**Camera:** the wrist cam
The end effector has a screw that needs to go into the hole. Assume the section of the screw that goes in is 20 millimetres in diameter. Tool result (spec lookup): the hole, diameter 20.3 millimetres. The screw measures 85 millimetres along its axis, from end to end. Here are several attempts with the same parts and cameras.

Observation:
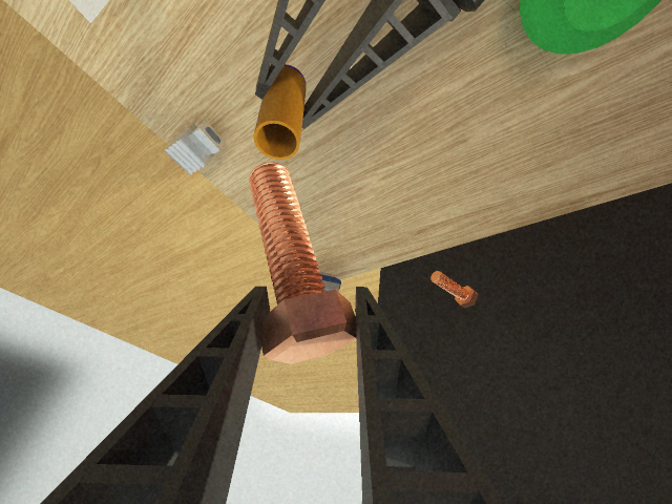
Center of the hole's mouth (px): (276, 141)

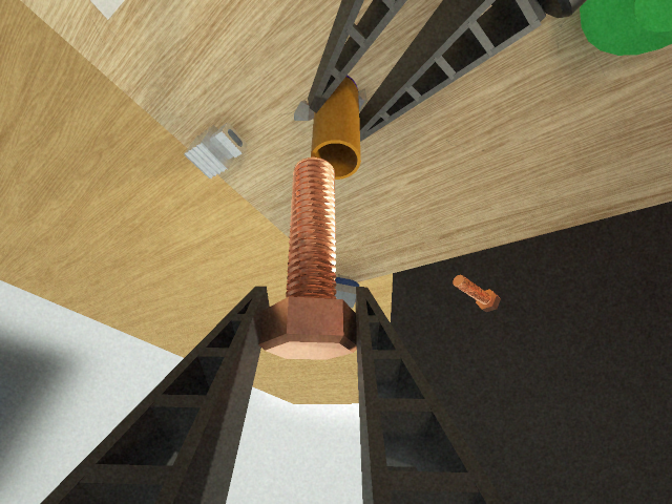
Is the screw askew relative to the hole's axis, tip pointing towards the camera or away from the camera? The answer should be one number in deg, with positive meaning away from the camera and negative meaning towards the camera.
-2
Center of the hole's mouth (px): (335, 161)

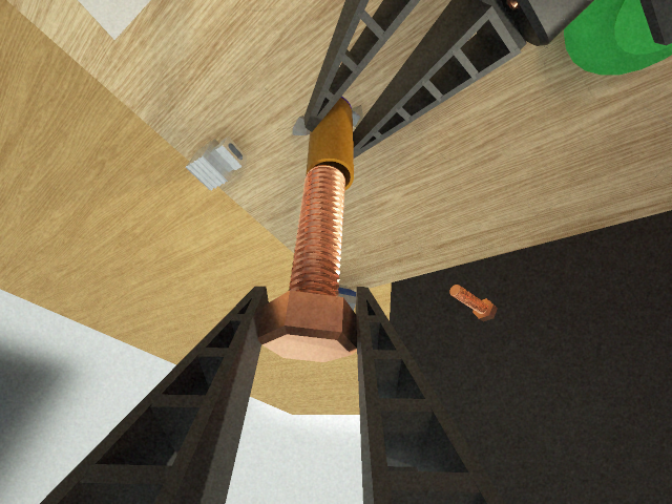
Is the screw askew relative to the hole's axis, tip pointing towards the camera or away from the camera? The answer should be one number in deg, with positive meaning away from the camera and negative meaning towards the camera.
1
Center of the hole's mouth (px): (329, 177)

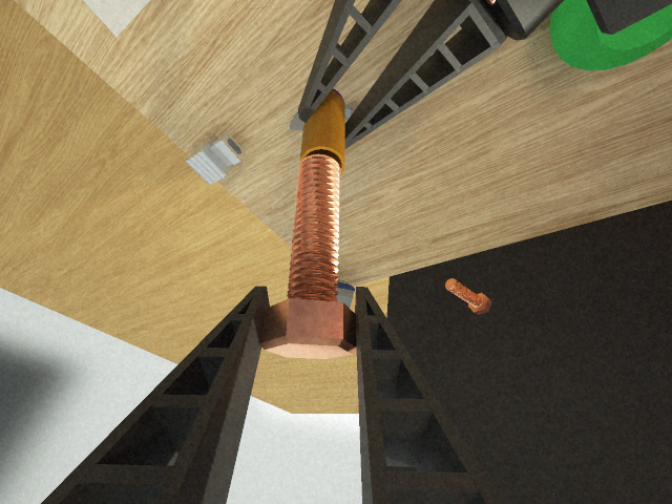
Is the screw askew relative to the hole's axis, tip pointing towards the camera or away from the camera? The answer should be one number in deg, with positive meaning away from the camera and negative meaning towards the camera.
-6
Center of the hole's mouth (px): (322, 165)

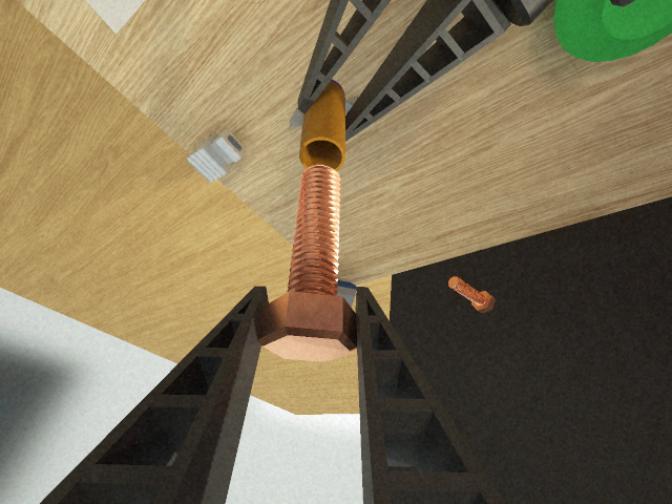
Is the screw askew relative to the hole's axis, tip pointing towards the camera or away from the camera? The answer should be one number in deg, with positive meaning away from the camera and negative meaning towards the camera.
0
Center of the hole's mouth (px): (322, 157)
